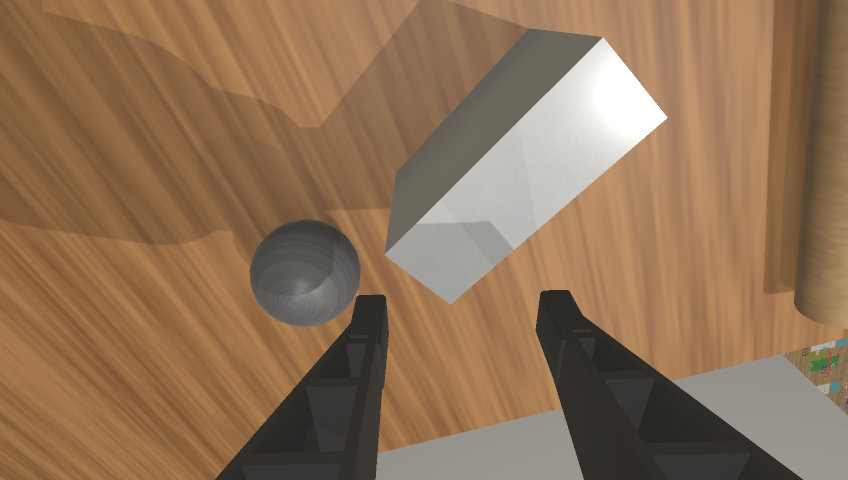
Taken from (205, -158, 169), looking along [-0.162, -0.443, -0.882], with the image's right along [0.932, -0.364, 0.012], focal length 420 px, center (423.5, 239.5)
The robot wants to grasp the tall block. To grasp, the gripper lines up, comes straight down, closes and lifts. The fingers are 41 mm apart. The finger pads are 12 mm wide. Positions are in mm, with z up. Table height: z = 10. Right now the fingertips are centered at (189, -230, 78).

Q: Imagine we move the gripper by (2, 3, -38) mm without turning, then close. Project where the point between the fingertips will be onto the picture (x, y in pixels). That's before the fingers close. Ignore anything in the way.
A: (454, 235)

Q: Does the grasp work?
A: No.

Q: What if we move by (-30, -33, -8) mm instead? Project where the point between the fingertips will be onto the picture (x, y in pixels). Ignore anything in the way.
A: (409, 397)

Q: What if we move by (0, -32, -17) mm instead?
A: (487, 351)

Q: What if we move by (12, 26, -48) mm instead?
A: (459, 159)

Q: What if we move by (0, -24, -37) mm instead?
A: (474, 298)

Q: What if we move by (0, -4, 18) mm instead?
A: (475, 375)
